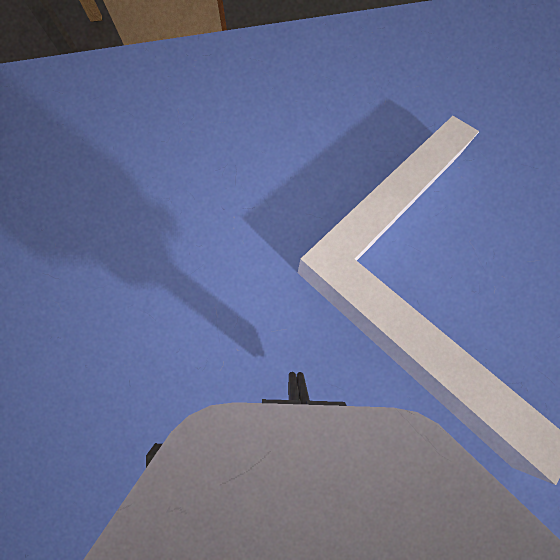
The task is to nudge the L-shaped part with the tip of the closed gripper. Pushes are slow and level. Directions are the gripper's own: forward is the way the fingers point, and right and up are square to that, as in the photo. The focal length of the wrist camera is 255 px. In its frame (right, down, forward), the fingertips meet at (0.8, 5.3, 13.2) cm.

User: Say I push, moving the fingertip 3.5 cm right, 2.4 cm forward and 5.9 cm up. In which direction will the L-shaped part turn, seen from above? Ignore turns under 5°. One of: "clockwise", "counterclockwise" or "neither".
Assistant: clockwise

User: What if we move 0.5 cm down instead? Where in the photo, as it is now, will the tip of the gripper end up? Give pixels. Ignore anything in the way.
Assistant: (295, 392)

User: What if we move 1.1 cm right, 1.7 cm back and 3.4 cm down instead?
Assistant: (319, 473)
